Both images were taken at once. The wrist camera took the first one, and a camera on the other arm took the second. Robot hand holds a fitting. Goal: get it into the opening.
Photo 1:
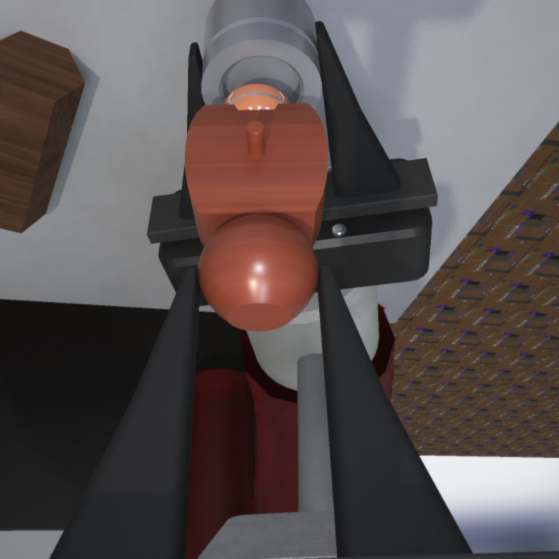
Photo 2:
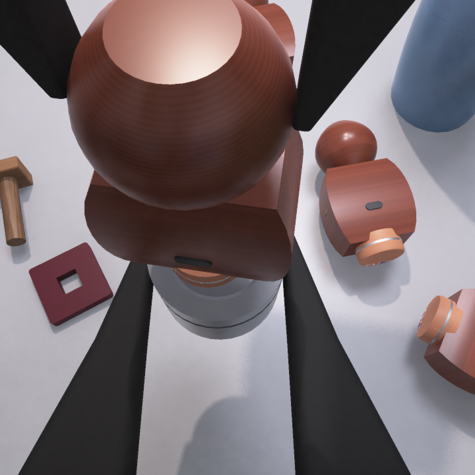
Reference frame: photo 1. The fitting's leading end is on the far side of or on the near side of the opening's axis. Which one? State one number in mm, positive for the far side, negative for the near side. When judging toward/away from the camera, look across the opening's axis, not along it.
1.5

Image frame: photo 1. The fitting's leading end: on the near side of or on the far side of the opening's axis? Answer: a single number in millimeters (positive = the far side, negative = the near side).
1.5

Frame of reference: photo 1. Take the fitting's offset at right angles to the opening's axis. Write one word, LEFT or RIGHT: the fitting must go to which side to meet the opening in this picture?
RIGHT

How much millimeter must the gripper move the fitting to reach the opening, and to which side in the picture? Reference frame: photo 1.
1.4 mm to the right
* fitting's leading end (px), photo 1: (257, 110)
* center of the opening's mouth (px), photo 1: (261, 91)
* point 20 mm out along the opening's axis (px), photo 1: (262, 144)
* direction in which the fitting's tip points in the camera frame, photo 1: [-0.03, -0.87, 0.50]
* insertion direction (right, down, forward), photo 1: [-0.03, -0.87, 0.50]
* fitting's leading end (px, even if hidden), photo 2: (208, 247)
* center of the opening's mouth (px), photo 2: (216, 251)
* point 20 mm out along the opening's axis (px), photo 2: (212, 217)
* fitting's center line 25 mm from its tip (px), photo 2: (200, 199)
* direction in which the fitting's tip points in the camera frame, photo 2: [0.00, 0.37, 0.93]
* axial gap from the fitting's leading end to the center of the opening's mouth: 5.7 mm
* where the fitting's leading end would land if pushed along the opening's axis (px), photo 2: (210, 256)
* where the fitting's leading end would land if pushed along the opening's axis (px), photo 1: (256, 95)

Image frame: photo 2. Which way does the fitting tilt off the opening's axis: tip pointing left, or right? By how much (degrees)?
0°
